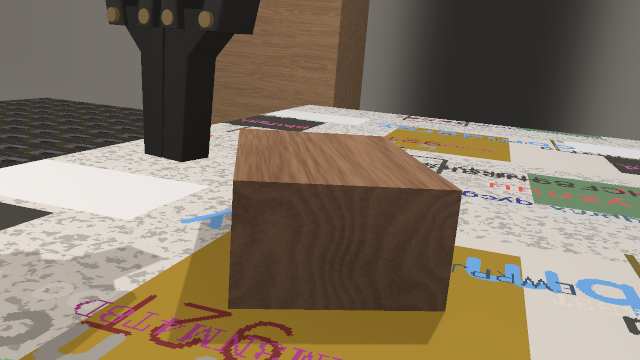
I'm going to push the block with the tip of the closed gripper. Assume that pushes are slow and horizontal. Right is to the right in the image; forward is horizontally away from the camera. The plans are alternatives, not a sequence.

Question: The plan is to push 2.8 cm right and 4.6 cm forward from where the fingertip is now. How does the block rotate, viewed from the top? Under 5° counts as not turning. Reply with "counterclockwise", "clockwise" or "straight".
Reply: clockwise

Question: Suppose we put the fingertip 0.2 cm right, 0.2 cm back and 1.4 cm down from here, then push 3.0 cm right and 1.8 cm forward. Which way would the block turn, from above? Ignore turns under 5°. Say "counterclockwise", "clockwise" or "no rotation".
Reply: clockwise

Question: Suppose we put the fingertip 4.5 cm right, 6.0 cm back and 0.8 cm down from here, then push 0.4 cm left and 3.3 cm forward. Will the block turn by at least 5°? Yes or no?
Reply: Yes

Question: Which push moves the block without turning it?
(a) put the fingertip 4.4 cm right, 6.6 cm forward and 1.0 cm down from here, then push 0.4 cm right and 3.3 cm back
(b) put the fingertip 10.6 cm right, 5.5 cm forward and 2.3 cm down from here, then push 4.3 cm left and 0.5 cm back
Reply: (a)

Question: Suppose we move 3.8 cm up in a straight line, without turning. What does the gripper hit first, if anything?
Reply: Nothing

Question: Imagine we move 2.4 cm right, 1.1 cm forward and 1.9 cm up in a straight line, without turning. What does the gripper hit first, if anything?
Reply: Nothing

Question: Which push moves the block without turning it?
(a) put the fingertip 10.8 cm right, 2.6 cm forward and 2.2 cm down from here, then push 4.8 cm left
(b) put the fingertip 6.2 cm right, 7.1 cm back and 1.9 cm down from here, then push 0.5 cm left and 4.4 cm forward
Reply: (b)

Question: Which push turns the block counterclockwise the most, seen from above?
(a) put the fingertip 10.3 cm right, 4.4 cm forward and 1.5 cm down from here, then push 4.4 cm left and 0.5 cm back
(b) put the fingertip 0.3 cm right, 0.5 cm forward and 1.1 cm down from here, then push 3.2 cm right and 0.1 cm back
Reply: (a)
